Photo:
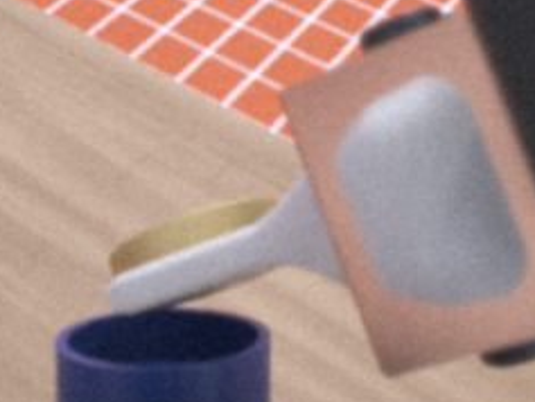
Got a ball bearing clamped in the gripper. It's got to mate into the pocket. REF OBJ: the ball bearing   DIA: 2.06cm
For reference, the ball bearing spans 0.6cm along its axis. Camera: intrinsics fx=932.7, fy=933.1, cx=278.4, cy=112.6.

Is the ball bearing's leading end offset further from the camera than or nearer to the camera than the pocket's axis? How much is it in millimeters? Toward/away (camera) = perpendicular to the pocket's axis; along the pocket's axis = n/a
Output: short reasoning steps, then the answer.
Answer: Leading end at x=210, y=282, pocket at x=164, y=335
Gap along the axis ≈ 5.7 mm
Pushed straight in, it lands at x=210, y=331
Its miss has a component of 2.4 px further from the camera
Scale that way ≈ 2.56 px/mm
Offset = 2.4 / 2.56 = 0.9 mm
Answer: Further, 0.9 mm

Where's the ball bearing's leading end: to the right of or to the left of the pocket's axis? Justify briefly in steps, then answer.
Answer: Leading end at x=210, y=282, pocket at x=164, y=335
Gap along the axis ≈ 5.7 mm
Pushed straight in, it lands at x=210, y=331
Its miss has a component of 46.7 px to the right
Scale that way ≈ 8.86 px/mm
Offset = 46.7 / 8.86 = 5.3 mm
Answer: Right

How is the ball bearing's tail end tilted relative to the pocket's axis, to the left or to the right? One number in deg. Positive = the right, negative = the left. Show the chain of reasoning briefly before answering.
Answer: Leading end at x=210, y=282
10 mm back along its center line: x=184, y=201
If it were straight, that would be at x=210, y=195
The difference has a component of 26.1 px to the left
At about 8.72 px/mm, that's 26.1 / 8.72 = 3.0 mm
Its tail end leans asin(3.0 / 10) = 17° that way, so its leading end points to the right
Answer: -17

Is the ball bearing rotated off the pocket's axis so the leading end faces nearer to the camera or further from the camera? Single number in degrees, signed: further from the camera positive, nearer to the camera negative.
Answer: -23

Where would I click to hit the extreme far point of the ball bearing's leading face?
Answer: x=218, y=292

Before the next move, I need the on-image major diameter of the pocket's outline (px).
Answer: 193 px

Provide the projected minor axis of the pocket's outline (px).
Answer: 56 px

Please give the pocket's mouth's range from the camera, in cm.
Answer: 10.9 cm

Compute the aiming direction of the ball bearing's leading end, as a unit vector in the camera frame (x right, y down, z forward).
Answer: [0.33, 0.90, -0.29]

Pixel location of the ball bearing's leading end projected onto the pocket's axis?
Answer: x=164, y=285
